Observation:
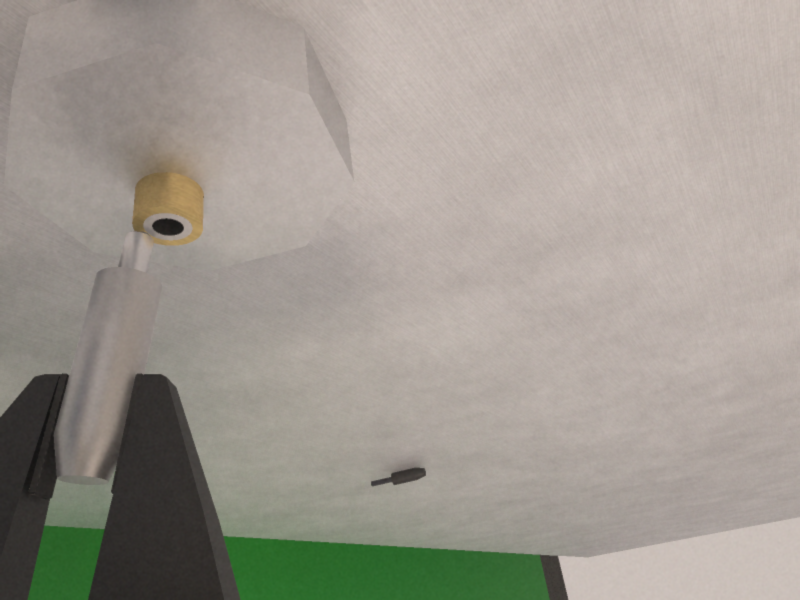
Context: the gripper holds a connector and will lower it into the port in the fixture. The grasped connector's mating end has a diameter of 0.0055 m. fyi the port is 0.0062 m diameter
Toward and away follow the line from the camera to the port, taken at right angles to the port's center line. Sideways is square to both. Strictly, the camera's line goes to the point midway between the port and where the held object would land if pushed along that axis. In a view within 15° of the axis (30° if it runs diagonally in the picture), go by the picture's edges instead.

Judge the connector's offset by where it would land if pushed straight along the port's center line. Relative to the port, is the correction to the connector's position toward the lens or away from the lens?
Toward the lens

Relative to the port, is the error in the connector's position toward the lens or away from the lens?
Away from the lens

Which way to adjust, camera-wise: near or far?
Near.

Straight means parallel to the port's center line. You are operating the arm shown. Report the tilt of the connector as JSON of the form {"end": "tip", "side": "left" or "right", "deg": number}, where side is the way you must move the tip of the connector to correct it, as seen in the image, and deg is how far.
{"end": "tip", "side": "left", "deg": 7}

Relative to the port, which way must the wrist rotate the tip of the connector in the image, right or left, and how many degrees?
Left, 7 degrees

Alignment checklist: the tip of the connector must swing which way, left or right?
left

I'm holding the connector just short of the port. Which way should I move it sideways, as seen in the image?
Right.

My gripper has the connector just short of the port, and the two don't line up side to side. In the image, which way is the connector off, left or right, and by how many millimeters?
Left, 5 mm

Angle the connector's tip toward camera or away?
away
